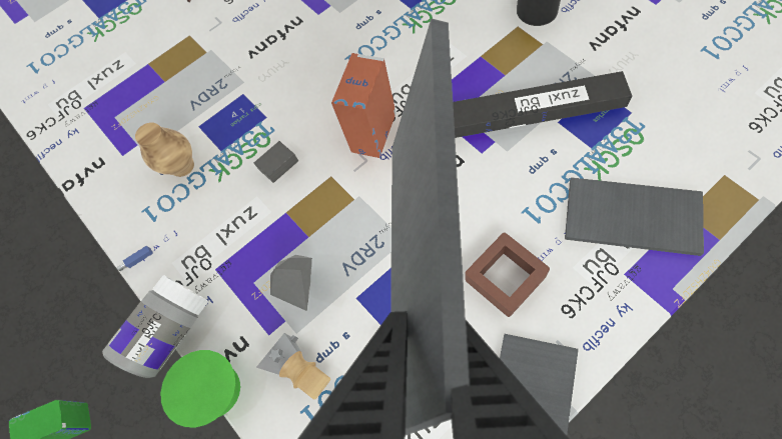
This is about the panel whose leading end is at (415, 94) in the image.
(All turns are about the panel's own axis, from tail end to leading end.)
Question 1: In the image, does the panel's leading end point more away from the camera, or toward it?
Away
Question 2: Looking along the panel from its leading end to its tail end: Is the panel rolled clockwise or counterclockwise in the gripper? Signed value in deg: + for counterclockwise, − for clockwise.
+16
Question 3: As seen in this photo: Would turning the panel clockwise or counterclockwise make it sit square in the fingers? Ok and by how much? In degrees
Counterclockwise, 16°
